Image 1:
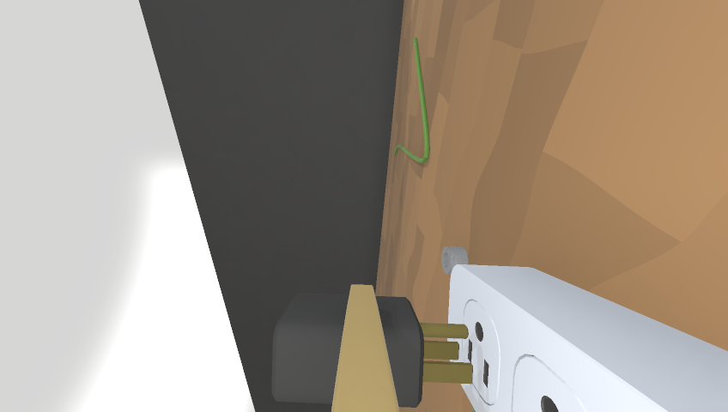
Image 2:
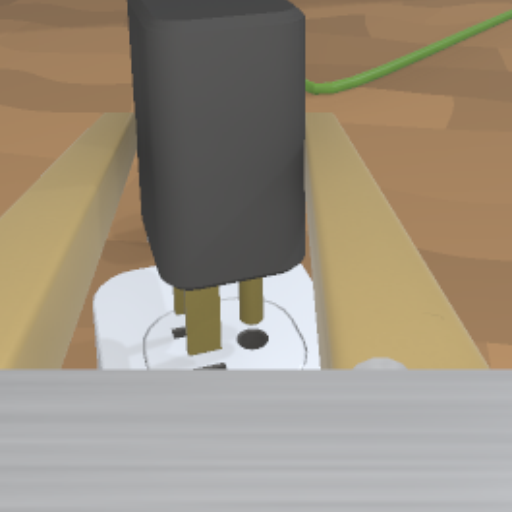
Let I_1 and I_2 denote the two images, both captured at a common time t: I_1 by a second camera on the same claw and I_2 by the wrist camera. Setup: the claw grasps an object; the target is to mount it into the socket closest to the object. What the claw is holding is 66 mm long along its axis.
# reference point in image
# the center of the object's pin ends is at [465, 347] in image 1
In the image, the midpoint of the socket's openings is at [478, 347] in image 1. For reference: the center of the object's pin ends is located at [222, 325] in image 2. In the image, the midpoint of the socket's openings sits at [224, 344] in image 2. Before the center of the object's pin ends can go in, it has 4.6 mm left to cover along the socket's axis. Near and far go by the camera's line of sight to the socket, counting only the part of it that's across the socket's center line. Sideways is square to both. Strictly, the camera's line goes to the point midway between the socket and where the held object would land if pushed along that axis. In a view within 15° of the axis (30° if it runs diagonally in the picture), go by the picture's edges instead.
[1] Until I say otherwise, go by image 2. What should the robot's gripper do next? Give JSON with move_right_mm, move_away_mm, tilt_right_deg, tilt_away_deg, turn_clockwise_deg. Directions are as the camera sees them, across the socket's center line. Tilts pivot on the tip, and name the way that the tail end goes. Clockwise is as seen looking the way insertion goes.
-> {"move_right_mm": 0.2, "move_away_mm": 0.0, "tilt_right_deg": 1, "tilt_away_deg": -1, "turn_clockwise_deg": 0}
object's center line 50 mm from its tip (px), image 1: [328, 341]
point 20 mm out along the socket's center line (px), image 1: [423, 345]
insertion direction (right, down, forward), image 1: [1.00, 0.04, 0.01]
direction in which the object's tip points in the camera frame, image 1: [1.00, 0.04, -0.01]
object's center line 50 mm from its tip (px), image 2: [213, 83]
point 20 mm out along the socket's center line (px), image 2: [221, 255]
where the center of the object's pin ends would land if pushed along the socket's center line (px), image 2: [223, 345]
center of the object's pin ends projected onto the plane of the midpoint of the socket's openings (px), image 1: [478, 347]
